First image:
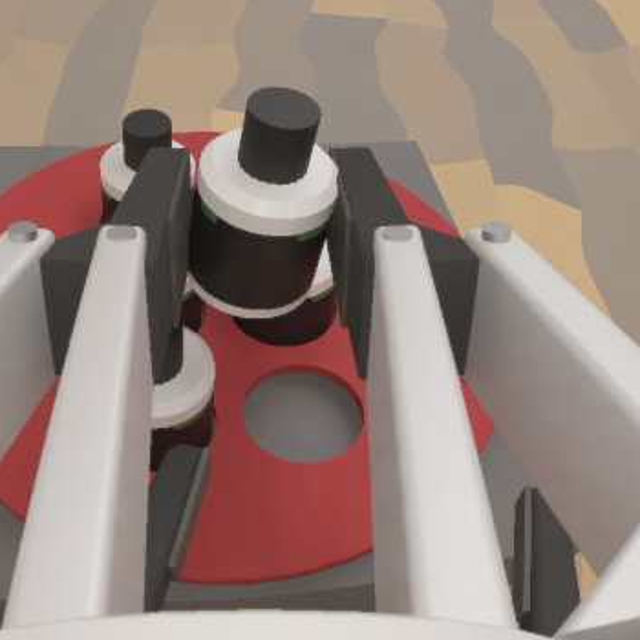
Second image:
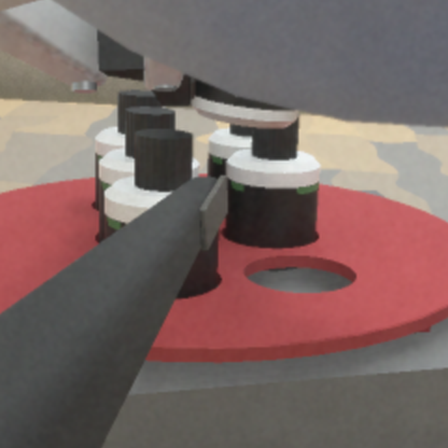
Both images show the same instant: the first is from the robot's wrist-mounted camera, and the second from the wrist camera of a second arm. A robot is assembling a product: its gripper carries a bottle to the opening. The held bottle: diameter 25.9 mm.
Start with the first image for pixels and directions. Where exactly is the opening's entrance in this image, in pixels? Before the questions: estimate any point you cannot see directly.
[303, 411]
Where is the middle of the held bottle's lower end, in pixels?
[247, 276]
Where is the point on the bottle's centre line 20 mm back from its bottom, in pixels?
[263, 204]
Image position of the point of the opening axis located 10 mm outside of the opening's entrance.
[308, 387]
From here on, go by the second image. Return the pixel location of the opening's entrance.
[300, 273]
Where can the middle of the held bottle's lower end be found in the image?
[243, 118]
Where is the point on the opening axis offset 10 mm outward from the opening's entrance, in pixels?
[302, 234]
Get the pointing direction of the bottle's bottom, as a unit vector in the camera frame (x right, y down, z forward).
[-0.16, 0.97, 0.20]
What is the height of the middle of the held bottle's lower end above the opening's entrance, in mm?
37
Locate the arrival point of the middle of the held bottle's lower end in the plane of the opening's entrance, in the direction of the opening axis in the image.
[237, 261]
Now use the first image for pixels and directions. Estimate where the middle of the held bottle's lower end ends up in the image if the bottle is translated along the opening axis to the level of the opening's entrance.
[238, 380]
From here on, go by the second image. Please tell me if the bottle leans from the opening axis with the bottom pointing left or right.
Left
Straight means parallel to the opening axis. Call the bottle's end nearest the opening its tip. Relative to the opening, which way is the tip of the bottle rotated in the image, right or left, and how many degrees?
Left, 5.1 degrees
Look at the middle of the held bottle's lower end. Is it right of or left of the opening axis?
Left
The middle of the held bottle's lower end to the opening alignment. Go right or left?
Right
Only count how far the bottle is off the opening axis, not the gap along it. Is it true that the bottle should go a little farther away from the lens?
No
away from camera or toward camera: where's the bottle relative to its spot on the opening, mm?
away from camera, 7 mm
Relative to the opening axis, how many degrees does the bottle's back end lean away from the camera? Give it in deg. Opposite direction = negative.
0.9
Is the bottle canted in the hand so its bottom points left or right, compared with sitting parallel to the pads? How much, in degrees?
Can't tell exactly from this view: probably between 24.0° left and 7.0° right. A closer look or another angle would help.
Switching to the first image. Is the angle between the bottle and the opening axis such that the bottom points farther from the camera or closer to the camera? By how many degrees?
0.9° closer
